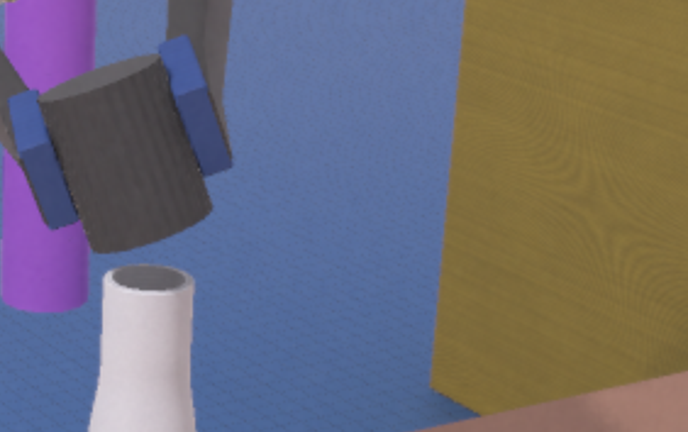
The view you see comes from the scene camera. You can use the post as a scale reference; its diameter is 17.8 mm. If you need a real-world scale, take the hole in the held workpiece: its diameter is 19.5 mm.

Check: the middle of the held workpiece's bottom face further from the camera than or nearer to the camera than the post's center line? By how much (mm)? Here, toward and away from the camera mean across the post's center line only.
nearer, 2.7 mm
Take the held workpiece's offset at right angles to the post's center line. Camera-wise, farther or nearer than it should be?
Nearer
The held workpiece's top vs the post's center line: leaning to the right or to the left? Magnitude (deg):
left, 21°
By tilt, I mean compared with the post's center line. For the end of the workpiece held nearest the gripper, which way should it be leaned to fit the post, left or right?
right
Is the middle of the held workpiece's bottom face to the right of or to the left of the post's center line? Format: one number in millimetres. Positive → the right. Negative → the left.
0.2
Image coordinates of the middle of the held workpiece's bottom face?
(152, 228)
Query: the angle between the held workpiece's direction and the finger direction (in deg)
72°
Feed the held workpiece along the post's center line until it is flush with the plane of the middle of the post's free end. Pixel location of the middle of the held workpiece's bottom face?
(149, 282)
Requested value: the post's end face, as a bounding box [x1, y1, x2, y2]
[103, 263, 194, 293]
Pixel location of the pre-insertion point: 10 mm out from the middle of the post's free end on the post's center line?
(151, 230)
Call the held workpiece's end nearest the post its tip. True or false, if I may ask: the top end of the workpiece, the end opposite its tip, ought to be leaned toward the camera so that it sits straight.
True
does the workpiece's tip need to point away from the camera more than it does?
yes
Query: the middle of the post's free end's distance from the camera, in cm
43.3 cm
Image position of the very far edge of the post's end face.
(149, 263)
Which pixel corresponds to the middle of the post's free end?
(148, 278)
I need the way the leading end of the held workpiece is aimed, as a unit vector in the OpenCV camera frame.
[0.34, 0.91, 0.24]
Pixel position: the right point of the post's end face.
(194, 280)
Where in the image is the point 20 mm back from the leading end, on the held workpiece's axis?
(118, 132)
